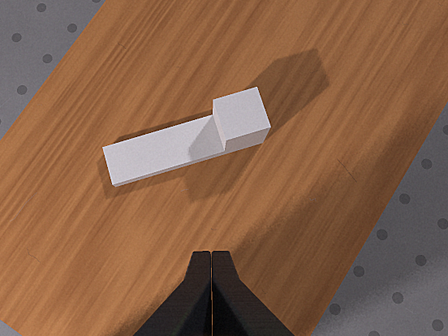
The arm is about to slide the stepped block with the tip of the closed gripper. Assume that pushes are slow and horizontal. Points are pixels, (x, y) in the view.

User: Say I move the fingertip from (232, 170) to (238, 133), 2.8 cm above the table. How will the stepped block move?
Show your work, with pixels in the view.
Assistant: In the view, it goes mostly up.
The center of mass is at (207, 134). Projected to the push's height, it's at (207, 128).
The push's line passes right of the center of mass.
Pushing up, right of the center of mass, turns it counterclockwise.
Answer: It slides, and turns counterclockwise by about 15° (seen from above).
